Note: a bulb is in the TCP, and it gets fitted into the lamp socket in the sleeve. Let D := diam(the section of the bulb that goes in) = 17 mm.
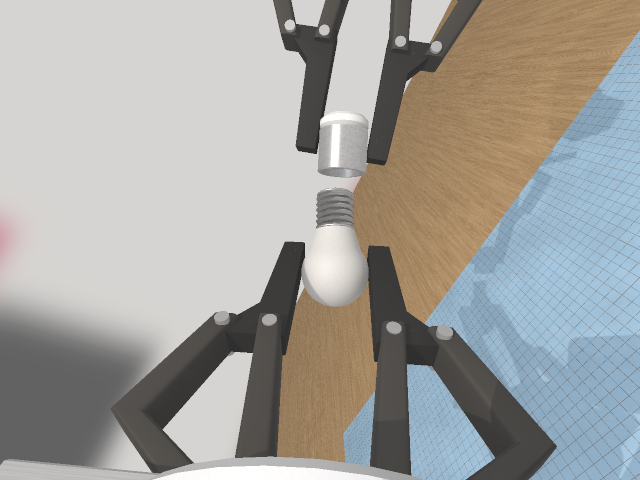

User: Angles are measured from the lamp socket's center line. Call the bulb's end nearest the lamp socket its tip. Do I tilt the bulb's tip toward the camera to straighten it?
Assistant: Yes.

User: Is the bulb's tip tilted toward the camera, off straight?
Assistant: No.

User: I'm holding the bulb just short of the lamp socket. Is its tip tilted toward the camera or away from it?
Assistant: Away from the camera.

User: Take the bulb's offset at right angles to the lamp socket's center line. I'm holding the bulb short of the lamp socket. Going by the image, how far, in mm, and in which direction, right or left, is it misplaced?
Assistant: 2.5 mm, left

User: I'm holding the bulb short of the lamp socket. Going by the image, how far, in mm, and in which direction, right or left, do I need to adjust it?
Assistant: 2.5 mm, right

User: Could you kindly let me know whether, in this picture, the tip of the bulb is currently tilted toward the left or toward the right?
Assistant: The tip is tilted toward the left.
